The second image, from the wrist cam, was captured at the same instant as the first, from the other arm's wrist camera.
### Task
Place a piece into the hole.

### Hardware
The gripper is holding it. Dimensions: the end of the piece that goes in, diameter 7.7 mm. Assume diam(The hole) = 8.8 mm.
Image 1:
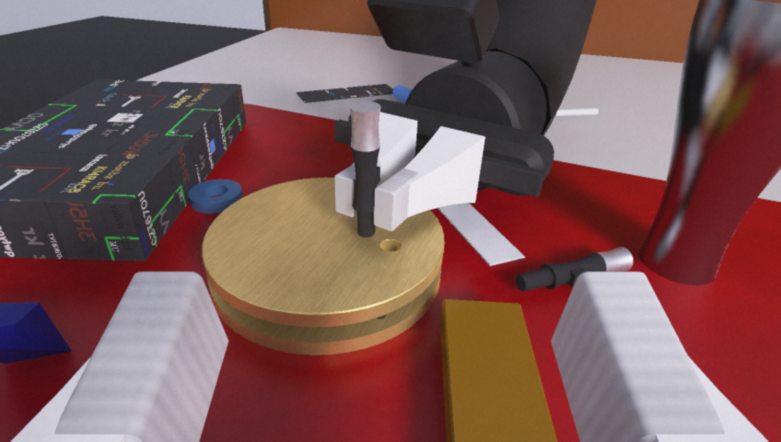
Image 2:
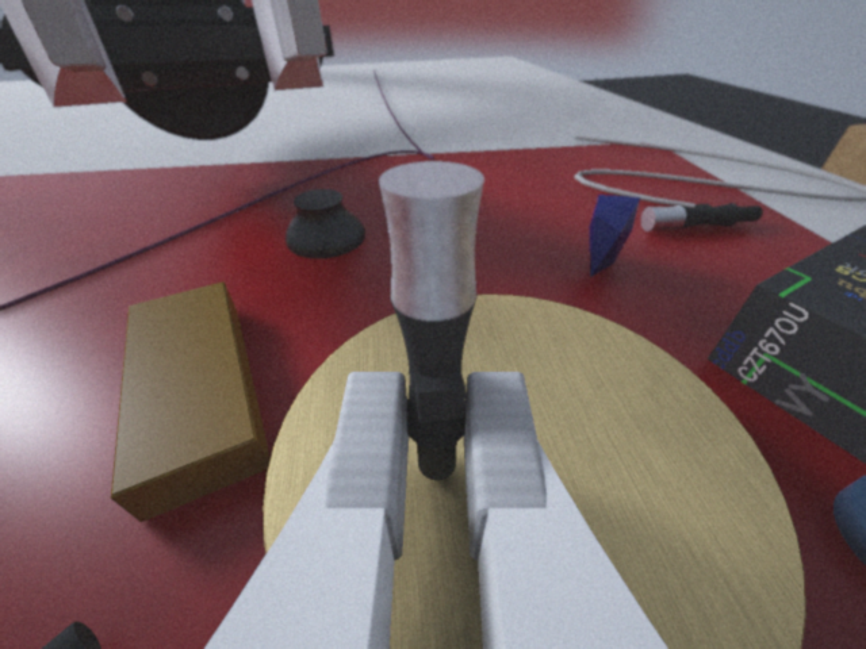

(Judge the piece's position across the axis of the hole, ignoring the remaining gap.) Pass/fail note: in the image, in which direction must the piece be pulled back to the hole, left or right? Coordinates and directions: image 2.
Left

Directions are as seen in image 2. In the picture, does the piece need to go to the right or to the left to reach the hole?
It needs to go to the left.

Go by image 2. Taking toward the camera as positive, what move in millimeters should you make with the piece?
-2.1 mm

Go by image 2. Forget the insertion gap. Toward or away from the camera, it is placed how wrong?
Too much toward the camera

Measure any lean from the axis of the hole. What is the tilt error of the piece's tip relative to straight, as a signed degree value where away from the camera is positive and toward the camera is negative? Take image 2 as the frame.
-2°

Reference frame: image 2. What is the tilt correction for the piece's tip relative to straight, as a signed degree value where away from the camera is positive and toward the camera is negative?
+2°
